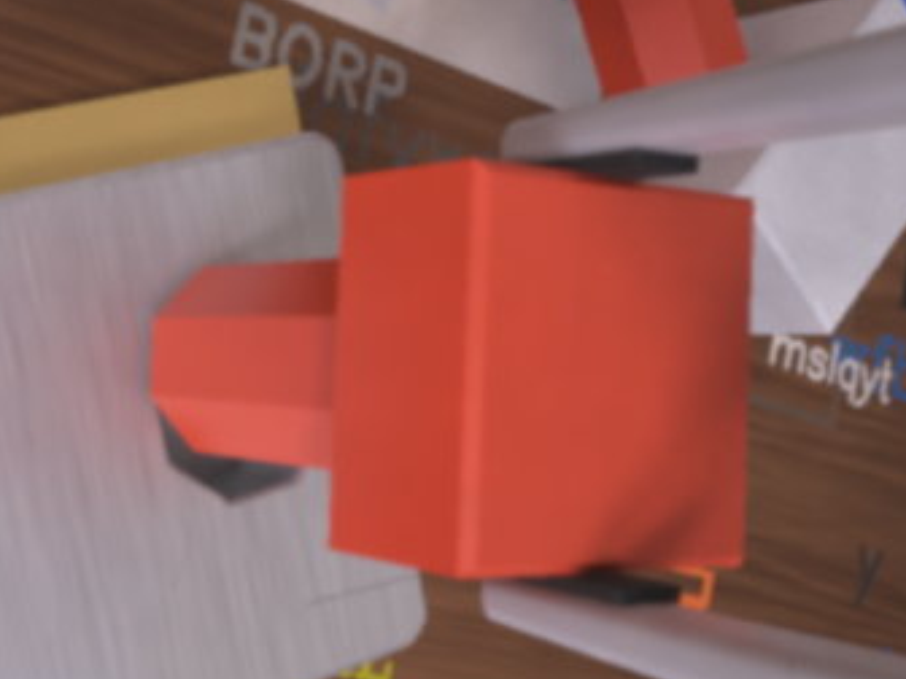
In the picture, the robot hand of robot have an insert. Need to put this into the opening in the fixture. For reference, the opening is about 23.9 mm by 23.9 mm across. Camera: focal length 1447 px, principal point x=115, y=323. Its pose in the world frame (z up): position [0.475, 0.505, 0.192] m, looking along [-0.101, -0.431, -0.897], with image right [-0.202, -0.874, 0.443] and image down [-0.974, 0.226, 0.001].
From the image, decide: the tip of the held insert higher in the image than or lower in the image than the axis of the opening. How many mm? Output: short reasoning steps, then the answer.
Tip at x=230, y=360, opening at x=245, y=398
Gap along the axis ≈ 0.6 mm
Pushed straight in, it lands at x=227, y=360
Its miss has a component of 37.4 px toward the top of the picture
Scale that way ≈ 8.02 px/mm
Offset = 37.4 / 8.02 = 4.7 mm
So: Higher, 4.7 mm
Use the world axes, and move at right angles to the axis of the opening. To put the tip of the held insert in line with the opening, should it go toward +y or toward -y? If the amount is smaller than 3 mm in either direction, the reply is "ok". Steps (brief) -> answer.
Move toward the bottom of the picture ≈ 4.7 mm, along [-0.95, 0.30, 0.00]
Move further from the camera ≈ 3.0 mm, along [-0.30, -0.95, 0.00]
y: 4.7 × 0.3 + 3.0 × -0.95 = -1.4 mm
So: ok
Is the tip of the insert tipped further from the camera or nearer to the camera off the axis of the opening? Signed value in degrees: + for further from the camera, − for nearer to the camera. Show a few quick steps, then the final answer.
If it were straight, the insert would be seen about 31° from end-on
It's seen about 33° from end-on
Its tail end leans 33 - 31 = 2° further from the camera, so its tip points nearer to the camera
So: -2
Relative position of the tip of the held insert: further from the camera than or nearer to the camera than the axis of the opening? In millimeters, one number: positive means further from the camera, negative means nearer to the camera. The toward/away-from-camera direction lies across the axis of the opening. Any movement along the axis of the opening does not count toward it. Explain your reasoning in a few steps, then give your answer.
Tip at x=230, y=360, opening at x=245, y=398
Gap along the axis ≈ 0.6 mm
Pushed straight in, it lands at x=227, y=360
Its miss has a component of 20.5 px nearer to the camera
Scale that way ≈ 6.89 px/mm
Offset = 20.5 / 6.89 = 3.0 mm
So: -3.0
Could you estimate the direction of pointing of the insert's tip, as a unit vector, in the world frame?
[0.01, 0.04, -1.00]
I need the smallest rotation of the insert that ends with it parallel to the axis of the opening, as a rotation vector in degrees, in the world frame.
[-2, 0, 0]
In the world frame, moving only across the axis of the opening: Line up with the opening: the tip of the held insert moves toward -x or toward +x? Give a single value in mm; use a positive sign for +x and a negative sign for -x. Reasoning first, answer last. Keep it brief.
Move toward the bottom of the picture ≈ 4.7 mm, along [-0.95, 0.30, 0.00]
Move further from the camera ≈ 3.0 mm, along [-0.30, -0.95, 0.00]
x: 4.7 × -0.95 + 3.0 × -0.3 = -5.4 mm
So: -5.4
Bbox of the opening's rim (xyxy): [158, 300, 328, 497]
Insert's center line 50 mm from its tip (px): x=523, y=371
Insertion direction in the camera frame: [-0.44, 0.00, 0.90]
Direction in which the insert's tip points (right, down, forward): [-0.48, 0.00, 0.88]
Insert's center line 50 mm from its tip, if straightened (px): x=506, y=373
